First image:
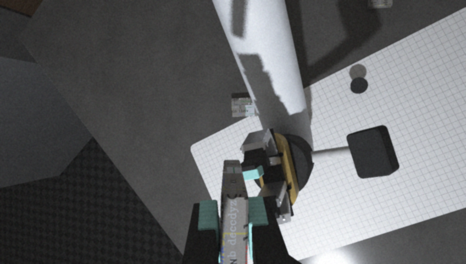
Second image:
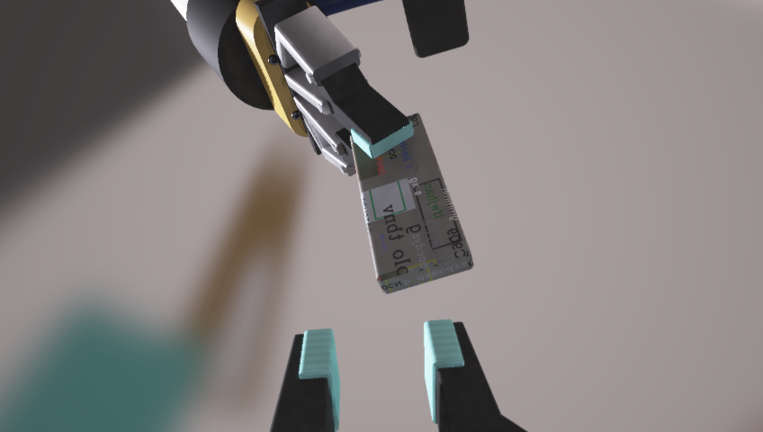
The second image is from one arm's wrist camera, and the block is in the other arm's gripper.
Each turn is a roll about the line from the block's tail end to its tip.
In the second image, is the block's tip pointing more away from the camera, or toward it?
Toward

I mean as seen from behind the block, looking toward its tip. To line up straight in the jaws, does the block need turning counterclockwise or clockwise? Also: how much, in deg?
Counterclockwise, 5 deg

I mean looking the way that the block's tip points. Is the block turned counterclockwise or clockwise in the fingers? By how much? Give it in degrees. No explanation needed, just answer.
Clockwise, 5 deg
